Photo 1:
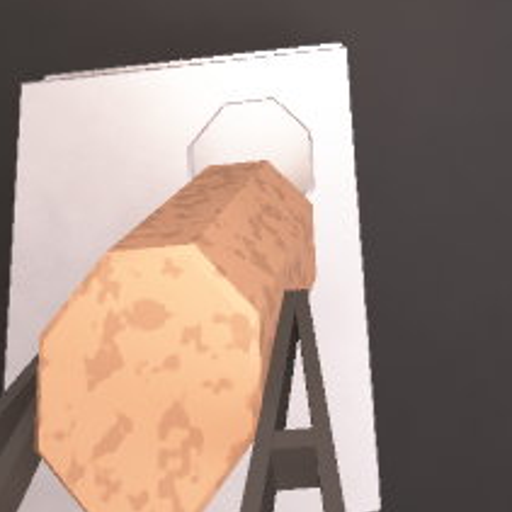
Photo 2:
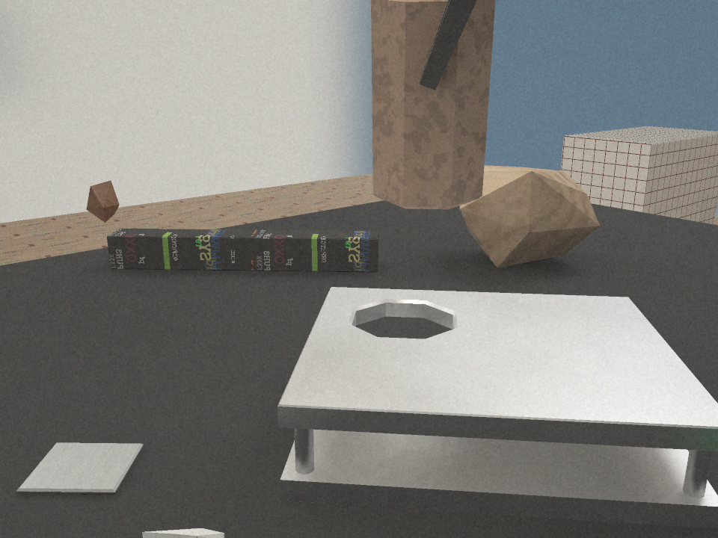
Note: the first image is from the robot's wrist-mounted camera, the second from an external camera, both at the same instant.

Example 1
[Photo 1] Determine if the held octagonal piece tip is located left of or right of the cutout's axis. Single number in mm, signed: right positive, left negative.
0
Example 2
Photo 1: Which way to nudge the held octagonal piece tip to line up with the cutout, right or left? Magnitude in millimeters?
0 mm
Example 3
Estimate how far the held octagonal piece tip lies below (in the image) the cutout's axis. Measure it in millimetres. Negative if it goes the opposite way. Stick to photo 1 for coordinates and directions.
+7
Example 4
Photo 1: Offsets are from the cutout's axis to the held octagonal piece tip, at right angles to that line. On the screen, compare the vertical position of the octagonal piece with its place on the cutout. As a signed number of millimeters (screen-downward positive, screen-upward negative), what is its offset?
+7 mm
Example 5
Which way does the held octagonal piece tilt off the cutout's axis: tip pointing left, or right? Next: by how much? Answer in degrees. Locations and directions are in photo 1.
right, 10°
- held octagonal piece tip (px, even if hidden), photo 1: [241, 244]
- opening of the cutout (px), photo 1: [251, 167]
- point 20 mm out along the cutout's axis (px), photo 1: [247, 185]
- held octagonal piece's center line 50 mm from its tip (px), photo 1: [165, 355]
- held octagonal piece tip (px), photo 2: [427, 190]
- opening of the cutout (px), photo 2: [403, 317]
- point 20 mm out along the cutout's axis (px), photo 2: [404, 260]
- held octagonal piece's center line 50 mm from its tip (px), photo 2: [432, 23]
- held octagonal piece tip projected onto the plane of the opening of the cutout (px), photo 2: [423, 318]
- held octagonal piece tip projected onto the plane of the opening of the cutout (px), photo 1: [251, 194]
